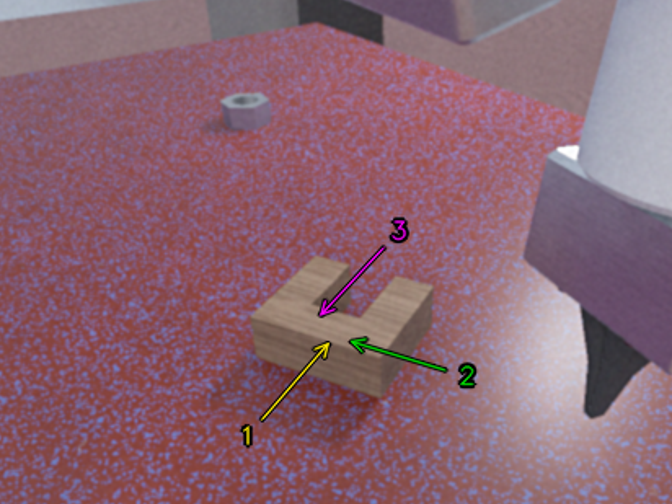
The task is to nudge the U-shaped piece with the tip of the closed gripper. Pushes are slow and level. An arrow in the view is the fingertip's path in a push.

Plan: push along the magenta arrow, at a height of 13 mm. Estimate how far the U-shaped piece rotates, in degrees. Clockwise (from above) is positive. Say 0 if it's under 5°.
-25
